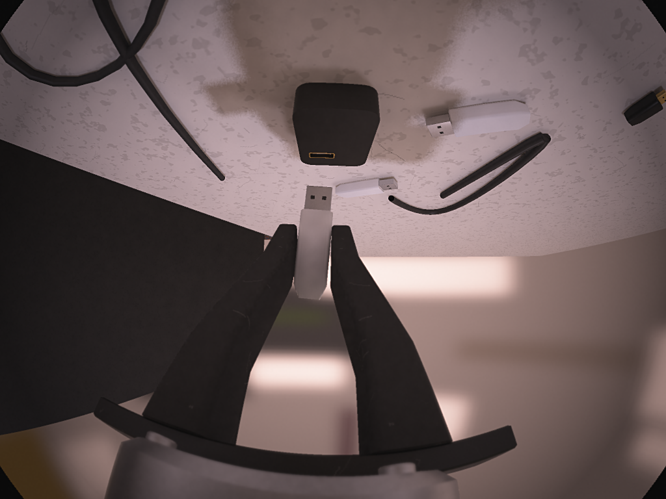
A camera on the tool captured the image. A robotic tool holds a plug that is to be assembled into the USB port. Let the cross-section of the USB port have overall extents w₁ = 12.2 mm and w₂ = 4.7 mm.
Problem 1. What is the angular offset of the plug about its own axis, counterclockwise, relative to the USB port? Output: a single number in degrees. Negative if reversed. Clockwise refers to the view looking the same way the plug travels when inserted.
1
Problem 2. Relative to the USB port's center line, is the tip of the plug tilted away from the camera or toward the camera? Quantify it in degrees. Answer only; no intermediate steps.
1° away
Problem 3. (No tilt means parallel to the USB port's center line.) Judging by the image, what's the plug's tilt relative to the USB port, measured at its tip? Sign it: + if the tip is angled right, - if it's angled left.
3°
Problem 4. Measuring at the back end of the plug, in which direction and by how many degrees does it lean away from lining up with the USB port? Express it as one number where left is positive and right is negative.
+3°
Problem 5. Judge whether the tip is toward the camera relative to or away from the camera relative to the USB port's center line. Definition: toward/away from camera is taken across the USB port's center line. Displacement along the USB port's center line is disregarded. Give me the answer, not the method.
Toward
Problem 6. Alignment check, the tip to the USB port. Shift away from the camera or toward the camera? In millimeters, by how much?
5.5 mm away
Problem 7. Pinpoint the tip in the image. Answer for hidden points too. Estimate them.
x=319, y=187
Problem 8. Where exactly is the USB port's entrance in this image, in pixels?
x=321, y=155
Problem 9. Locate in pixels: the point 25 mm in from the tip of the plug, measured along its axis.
x=314, y=240
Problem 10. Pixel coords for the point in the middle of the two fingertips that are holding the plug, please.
x=314, y=242
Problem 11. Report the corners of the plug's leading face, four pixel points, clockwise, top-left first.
x=306, y=185, x=332, y=187, x=332, y=190, x=307, y=188
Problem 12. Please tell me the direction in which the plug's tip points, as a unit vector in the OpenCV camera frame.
[0.08, -0.99, 0.13]
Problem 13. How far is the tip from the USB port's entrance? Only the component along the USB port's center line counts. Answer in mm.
20.4 mm
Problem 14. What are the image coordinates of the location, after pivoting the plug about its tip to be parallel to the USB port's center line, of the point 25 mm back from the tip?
x=317, y=240
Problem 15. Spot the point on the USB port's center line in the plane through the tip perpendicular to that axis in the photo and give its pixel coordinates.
x=320, y=191
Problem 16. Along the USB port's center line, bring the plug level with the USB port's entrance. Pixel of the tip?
x=321, y=150
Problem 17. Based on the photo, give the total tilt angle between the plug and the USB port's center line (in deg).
4
